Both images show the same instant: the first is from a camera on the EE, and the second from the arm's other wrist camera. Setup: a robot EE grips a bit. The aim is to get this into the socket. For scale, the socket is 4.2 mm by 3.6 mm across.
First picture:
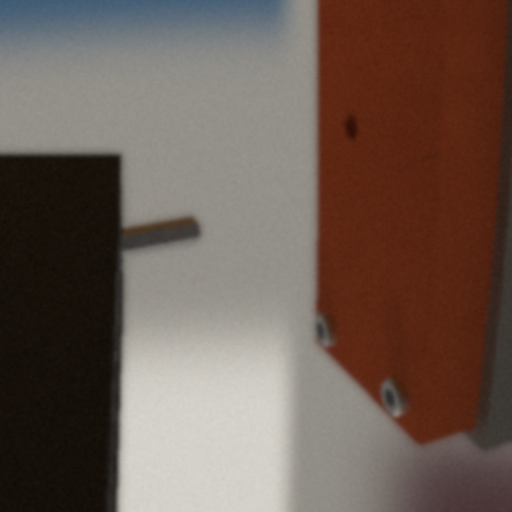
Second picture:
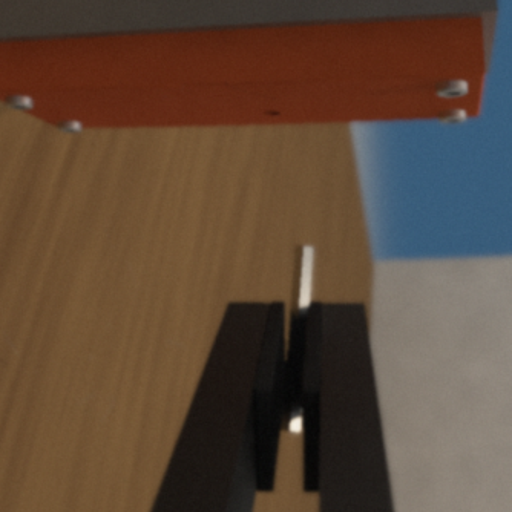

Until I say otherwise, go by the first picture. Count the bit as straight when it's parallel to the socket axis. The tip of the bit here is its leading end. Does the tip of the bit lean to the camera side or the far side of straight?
It leans to the far side, by 7°.
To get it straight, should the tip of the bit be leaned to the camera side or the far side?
Lean it 7° to the camera side.
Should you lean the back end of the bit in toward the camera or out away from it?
away
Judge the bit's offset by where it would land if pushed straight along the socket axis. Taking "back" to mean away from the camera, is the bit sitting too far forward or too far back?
too far forward
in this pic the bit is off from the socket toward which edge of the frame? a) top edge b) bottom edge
b
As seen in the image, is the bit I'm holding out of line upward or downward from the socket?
downward
